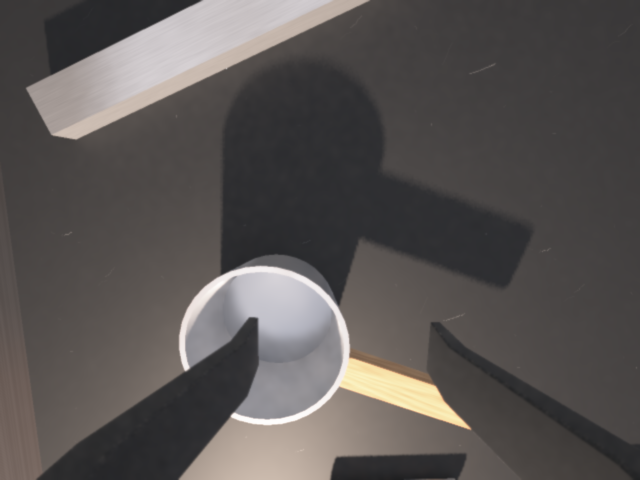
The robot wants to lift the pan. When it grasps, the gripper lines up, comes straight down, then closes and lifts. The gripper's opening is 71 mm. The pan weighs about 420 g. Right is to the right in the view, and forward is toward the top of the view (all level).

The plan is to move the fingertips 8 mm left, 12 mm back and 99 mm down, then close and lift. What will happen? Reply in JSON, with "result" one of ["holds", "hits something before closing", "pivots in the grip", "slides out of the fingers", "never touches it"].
{"result": "holds"}
